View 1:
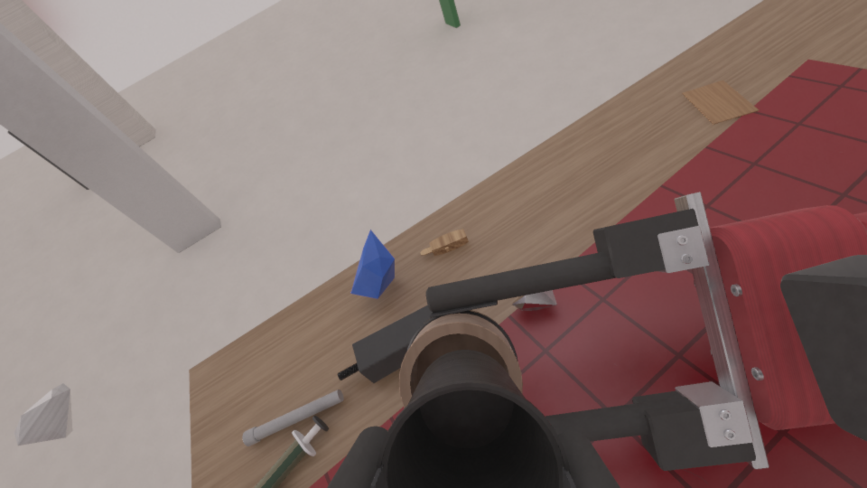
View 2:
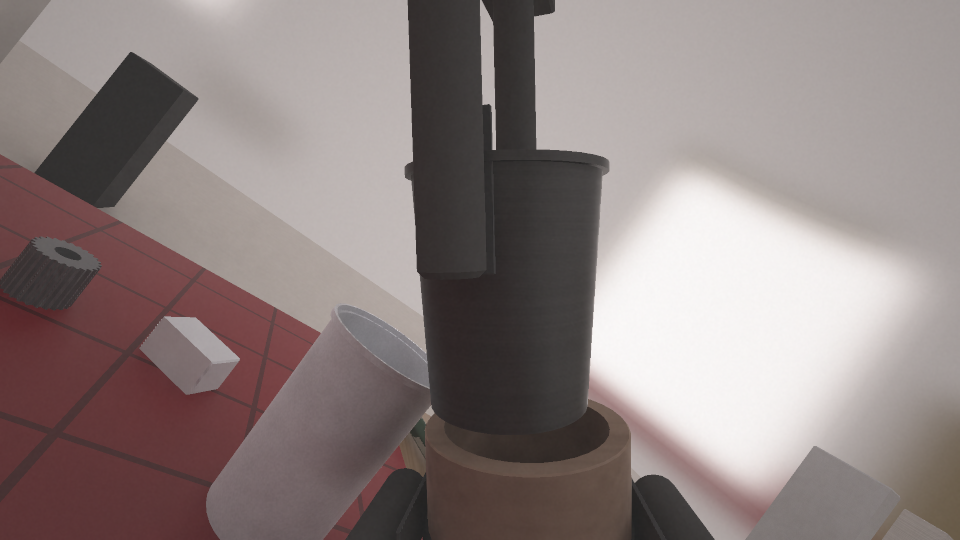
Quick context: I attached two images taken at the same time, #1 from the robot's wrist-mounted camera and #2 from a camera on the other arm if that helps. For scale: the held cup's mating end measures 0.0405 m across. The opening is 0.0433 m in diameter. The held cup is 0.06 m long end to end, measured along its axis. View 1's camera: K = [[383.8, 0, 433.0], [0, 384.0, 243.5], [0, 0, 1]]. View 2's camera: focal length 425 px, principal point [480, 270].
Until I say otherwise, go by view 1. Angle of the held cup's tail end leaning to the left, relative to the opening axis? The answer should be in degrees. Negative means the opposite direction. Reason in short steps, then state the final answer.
Leading end at [465, 399]
50 mm back along its center line: [470, 462]
If it were straight, that would be at [465, 465]
The difference has a component of 5.6 px to the right
At about 3.58 px/mm, that's 5.6 / 3.58 = 1.6 mm
Its tail end leans asin(1.6 / 50) = 2° that way, so its leading end points to the left
=> -2
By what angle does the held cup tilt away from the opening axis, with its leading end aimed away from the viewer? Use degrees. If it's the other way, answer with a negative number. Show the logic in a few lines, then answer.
If it were straight, the held cup would be seen about 20° from end-on
It's seen about 19° from end-on
Its tail end leans 20 - 19 = 1° toward the viewer, so its leading end points away from the viewer
=> 1
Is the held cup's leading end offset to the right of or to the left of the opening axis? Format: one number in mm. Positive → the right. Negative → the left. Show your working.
Leading end at [465, 399], opening at [459, 384]
Gap along the axis ≈ 7.0 mm
Pushed straight in, it lands at [466, 393]
Its miss has a component of 6.5 px to the right
Scale that way ≈ 2.34 px/mm
Offset = 6.5 / 2.34 = 2.8 mm
=> 2.8
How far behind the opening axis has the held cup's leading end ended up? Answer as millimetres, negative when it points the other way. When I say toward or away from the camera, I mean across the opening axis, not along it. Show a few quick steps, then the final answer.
View 1: leading end at [465, 399], opening at [459, 384]
View 2: leading end at [508, 398], opening at [525, 422]
Let g be the gap along the axis, d the offset away from view 1's camera, and s the offset to the right in view 1
s ≈ 2.8 mm
In view 1 it looks 5.7 mm out along the axis: 0.31 g + 0.95 d - 0.02 s = 5.7
In view 2 it looks 5.8 mm out along the axis: 0.92 g + 0.1 d - 0.37 s = 5.8
Solving: g = 7.0 mm, d = 3.8 mm
=> 3.8
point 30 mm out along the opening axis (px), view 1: [458, 412]
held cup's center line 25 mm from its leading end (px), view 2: [507, 304]
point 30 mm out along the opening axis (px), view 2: [522, 310]
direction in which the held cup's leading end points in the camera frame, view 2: [0.02, 1.00, 0.09]
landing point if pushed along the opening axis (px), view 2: [508, 424]
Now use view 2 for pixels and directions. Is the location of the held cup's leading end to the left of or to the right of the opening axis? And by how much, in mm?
4.3 mm left
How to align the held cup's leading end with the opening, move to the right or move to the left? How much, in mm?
4.3 mm right
